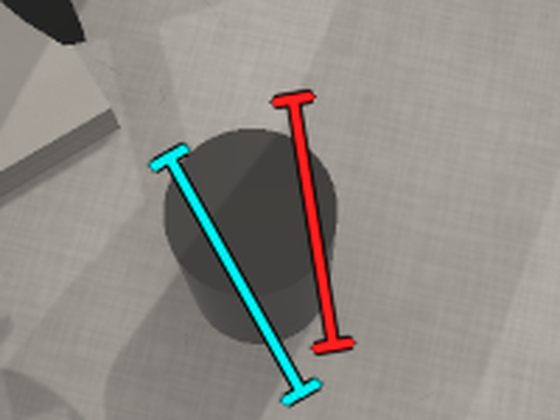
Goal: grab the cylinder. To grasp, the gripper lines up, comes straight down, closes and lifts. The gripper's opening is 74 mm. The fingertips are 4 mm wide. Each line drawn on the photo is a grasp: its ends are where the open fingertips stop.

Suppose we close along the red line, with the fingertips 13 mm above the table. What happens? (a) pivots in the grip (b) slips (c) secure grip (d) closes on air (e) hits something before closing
b
